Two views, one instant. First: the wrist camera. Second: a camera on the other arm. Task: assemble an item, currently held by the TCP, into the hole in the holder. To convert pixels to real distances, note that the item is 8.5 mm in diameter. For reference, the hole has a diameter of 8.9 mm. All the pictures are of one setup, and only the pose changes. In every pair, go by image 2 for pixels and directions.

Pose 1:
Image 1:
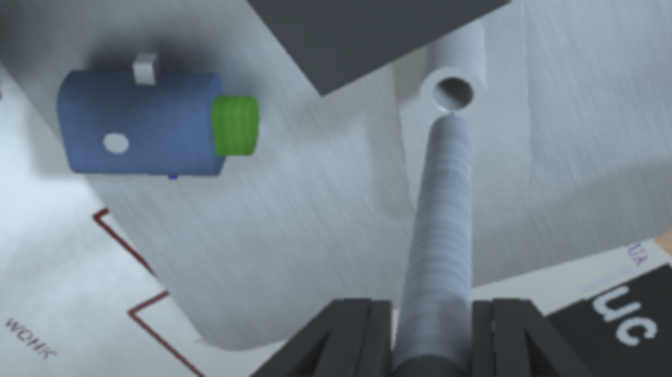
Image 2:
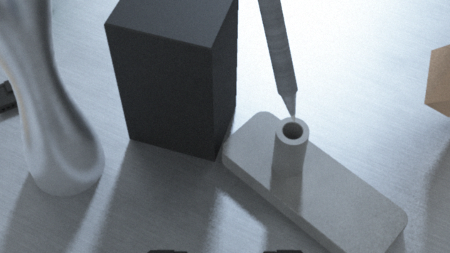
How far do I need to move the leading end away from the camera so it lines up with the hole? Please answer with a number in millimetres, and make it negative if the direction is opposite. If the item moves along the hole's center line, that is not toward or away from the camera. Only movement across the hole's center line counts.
0

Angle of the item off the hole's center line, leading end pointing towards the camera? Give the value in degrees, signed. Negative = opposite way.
11.3

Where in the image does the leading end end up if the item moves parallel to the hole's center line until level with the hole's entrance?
(292, 130)

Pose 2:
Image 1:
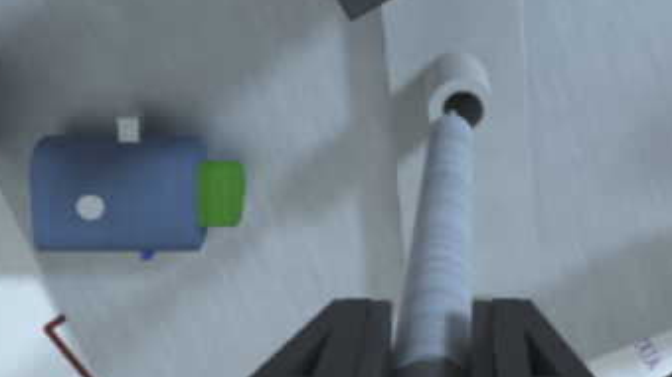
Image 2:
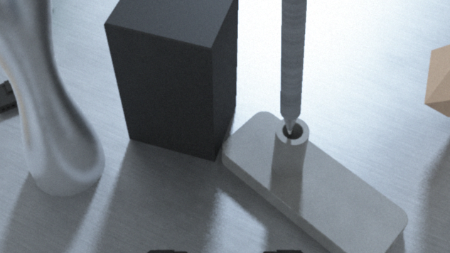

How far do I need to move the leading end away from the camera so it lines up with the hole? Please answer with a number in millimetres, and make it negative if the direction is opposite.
2

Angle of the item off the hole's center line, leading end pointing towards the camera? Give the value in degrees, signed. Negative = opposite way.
-2.6

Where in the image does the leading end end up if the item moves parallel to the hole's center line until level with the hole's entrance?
(289, 133)

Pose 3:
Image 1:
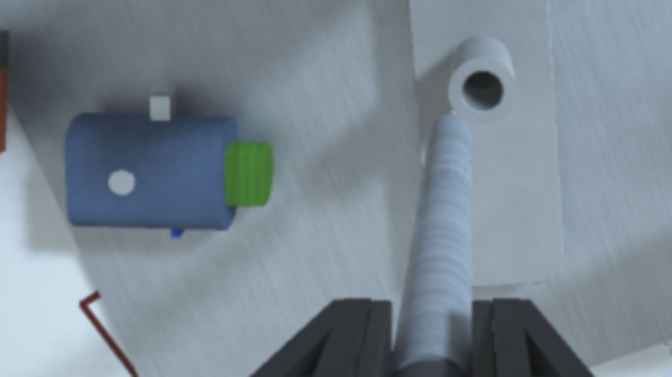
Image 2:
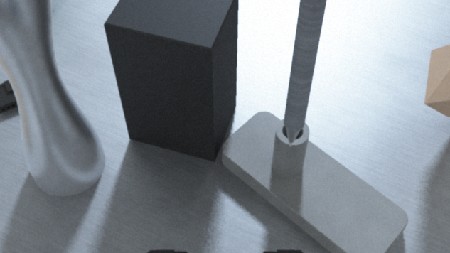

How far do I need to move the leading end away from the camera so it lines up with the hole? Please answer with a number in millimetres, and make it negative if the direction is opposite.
8

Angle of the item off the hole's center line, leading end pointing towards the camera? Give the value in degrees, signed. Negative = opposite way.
0.0

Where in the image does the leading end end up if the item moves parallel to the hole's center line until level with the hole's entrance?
(290, 146)
